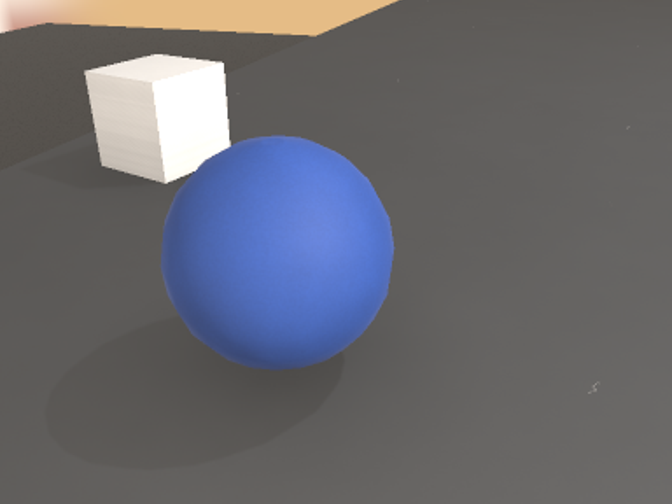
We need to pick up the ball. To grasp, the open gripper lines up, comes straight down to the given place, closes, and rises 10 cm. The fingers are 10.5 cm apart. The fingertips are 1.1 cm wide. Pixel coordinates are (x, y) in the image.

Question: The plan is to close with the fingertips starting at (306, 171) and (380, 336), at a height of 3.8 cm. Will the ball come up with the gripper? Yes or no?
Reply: Yes
